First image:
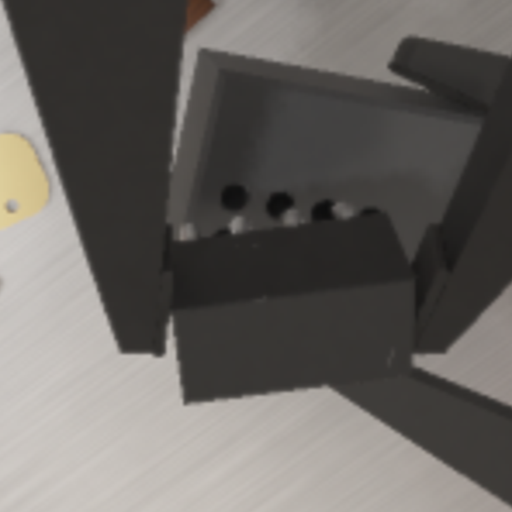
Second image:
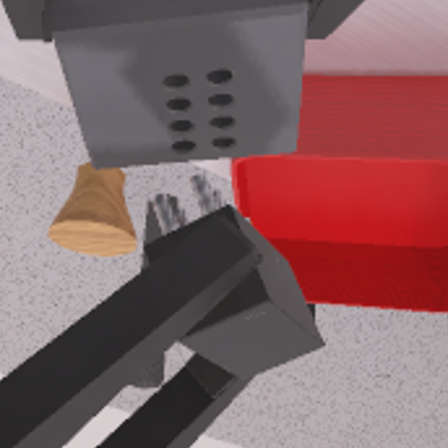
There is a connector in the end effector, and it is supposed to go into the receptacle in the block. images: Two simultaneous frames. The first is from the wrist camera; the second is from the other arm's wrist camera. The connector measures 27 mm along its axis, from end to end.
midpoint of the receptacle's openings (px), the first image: (297, 232)
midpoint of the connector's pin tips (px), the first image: (267, 242)
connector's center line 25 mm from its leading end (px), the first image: (292, 335)
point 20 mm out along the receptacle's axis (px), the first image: (324, 269)
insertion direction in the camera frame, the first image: [-0.06, -0.43, 0.90]
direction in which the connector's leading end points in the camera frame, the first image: [-0.03, -0.64, 0.77]
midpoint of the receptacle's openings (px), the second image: (200, 115)
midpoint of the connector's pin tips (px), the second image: (202, 210)
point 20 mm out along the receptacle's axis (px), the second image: (211, 208)
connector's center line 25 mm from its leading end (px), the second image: (251, 332)
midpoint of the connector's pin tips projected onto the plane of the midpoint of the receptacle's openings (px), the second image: (194, 138)
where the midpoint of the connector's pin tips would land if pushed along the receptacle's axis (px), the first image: (249, 214)
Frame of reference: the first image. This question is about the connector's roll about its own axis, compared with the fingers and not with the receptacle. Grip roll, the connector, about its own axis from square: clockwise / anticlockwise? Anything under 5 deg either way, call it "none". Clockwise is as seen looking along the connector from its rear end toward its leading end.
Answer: anticlockwise
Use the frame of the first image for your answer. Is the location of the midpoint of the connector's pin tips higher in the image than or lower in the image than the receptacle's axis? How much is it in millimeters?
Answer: higher, 3.2 mm
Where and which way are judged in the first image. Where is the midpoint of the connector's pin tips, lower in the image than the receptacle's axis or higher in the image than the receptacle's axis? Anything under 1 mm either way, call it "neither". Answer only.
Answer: higher
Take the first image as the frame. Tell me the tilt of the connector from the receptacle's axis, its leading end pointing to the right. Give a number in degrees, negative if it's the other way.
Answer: 1
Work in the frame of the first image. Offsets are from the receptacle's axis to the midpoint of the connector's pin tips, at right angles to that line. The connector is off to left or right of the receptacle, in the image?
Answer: Left
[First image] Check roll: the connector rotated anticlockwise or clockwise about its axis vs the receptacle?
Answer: anticlockwise
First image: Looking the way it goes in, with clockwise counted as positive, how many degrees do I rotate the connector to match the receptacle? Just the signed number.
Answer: +19
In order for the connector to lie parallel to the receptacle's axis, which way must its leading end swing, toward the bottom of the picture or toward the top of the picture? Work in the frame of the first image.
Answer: down
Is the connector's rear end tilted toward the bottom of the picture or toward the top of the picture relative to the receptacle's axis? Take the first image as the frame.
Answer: down
